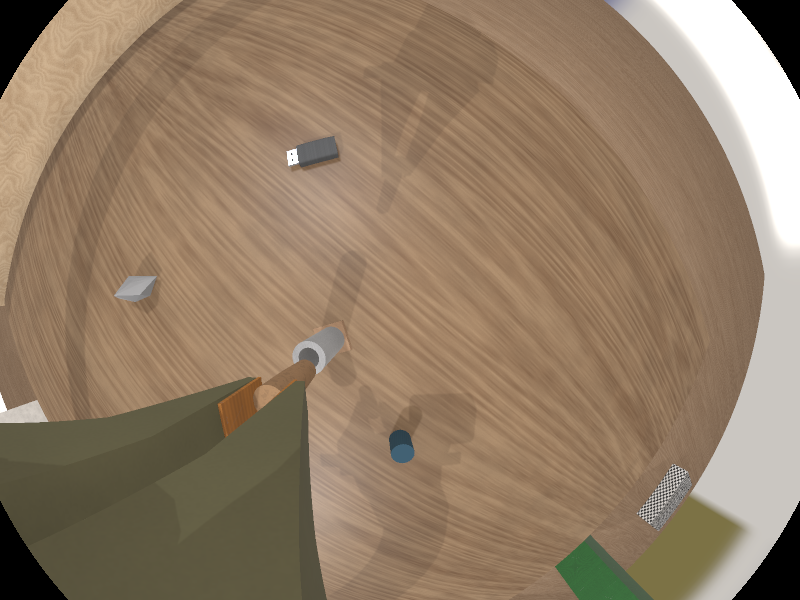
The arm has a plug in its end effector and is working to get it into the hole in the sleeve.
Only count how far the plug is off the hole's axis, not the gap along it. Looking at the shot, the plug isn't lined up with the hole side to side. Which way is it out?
Right
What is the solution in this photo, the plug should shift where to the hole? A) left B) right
A
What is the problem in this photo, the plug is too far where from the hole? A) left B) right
B
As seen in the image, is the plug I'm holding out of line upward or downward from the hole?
upward
